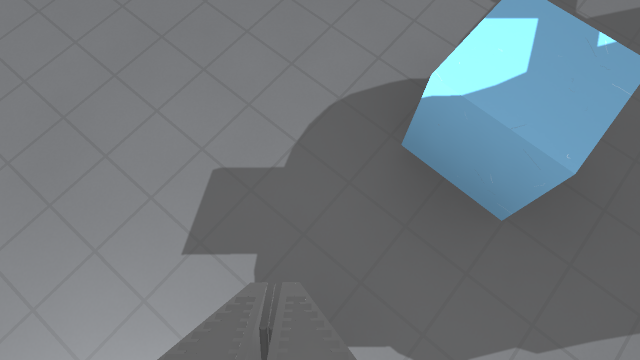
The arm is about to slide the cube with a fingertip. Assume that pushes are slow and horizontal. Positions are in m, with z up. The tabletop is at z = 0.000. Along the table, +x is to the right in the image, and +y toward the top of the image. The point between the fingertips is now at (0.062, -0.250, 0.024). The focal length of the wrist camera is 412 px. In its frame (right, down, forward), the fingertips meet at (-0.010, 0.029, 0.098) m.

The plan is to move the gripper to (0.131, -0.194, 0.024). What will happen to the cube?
It slides along with almost no turn.

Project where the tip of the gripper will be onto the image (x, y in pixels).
(525, 97)

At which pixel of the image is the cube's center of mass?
(509, 110)

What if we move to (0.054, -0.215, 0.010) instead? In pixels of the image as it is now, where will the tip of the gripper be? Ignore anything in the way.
(256, 183)
